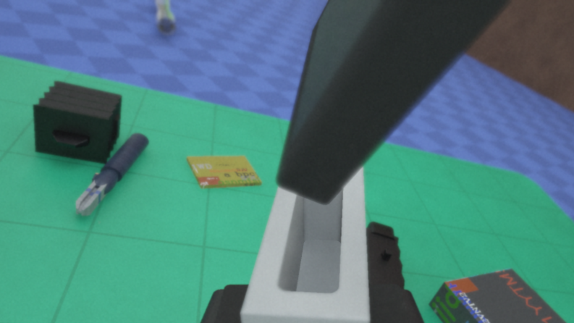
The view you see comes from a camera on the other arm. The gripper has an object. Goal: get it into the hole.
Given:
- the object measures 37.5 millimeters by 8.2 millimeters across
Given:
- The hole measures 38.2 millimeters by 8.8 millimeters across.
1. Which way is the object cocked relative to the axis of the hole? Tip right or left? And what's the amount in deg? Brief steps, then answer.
Tip at (317, 107)
10 mm back along its center line: (347, 61)
If it were straight, that would be at (317, 42)
The difference has a component of 29.1 px right
At about 6.88 px/mm, that's 29.1 / 6.88 = 4.2 mm
Its back end leans asin(4.2 / 10) = 25° that way, so its tip points left
Answer: 25° left
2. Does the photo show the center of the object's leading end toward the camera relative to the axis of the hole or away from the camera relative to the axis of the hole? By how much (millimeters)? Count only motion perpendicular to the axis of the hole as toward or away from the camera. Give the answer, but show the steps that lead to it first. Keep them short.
Tip at (317, 107), hole at (317, 215)
Gap along the axis ≈ 18.5 mm
Pushed straight in, it lands at (317, 204)
Its miss has a component of 10.3 px away from the camera
Scale that way ≈ 3.07 px/mm
Offset = 10.3 / 3.07 = 3.4 mm
Answer: 3.4 mm away
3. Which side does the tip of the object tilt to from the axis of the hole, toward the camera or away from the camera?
Away
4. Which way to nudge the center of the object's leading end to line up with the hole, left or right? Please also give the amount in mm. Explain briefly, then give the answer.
Tip at (317, 107), hole at (317, 215)
Gap along the axis ≈ 18.5 mm
Pushed straight in, it lands at (317, 204)
Its miss has a component of 0.1 px right
Scale that way ≈ 5.57 px/mm
Offset = 0.1 / 5.57 = 0.0 mm
Answer: 0.0 mm
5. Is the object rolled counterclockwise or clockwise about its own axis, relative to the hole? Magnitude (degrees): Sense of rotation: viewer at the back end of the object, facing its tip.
1° counterclockwise
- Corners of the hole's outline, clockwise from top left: (303, 164), (344, 165), (339, 294), (275, 290)
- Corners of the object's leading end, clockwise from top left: (315, 37), (343, 51), (320, 202), (280, 186)
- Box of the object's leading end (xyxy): [280, 37, 343, 202]
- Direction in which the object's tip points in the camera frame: [-0.41, 0.51, 0.75]
